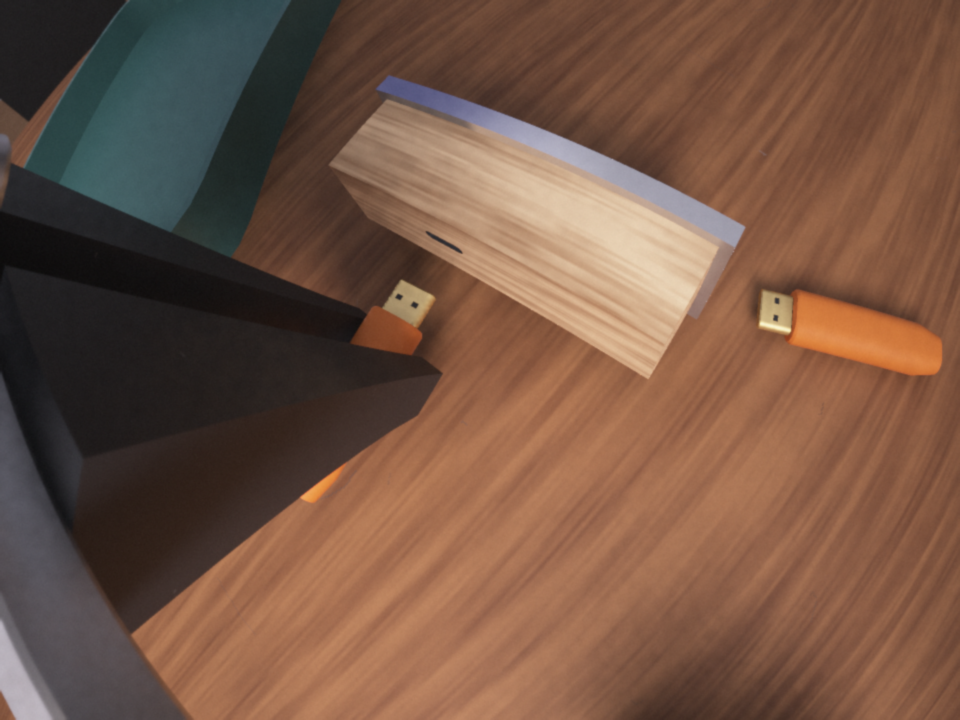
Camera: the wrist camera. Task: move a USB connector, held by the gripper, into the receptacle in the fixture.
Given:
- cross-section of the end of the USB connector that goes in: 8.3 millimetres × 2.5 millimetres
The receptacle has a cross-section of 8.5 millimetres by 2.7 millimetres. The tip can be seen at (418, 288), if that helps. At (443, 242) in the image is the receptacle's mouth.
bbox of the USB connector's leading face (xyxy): [400, 278, 436, 298]
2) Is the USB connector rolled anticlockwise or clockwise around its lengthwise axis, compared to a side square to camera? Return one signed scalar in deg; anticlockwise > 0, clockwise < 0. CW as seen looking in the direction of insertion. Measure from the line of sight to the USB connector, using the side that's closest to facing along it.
28
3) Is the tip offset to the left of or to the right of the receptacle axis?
right
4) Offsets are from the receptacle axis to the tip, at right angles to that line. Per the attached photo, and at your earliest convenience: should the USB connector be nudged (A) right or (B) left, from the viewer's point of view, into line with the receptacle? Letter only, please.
B
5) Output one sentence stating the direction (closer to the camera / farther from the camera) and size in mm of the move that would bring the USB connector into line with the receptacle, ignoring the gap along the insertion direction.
Move it 4.9 mm closer to the camera.
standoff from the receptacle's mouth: 8.7 mm
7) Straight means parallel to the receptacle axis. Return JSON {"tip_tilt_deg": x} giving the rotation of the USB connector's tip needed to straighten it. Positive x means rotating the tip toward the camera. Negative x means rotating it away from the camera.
{"tip_tilt_deg": 2}
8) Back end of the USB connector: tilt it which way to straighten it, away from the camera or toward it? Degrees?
Away from the camera, 2°
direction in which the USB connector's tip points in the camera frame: [0.51, -0.85, 0.14]
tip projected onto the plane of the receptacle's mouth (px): (445, 252)
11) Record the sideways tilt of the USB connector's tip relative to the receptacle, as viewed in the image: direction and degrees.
Left, 4°
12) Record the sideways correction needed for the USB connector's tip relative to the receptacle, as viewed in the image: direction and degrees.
Right, 4°
